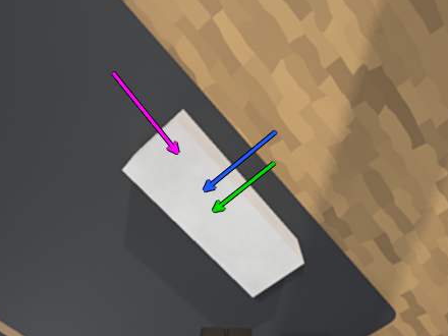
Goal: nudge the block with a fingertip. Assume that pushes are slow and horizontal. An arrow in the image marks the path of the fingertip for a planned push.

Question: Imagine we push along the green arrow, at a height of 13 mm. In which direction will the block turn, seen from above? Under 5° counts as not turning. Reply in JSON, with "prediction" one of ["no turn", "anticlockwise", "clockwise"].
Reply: {"prediction": "no turn"}
